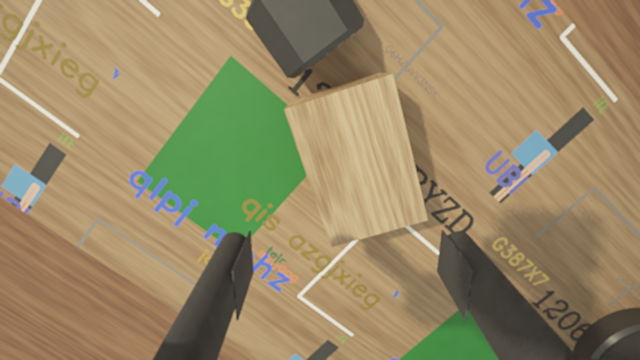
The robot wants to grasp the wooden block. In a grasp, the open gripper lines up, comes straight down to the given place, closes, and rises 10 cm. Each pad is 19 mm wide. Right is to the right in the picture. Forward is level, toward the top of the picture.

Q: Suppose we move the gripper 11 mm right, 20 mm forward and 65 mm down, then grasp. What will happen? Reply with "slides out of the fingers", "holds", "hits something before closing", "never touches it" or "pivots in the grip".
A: never touches it
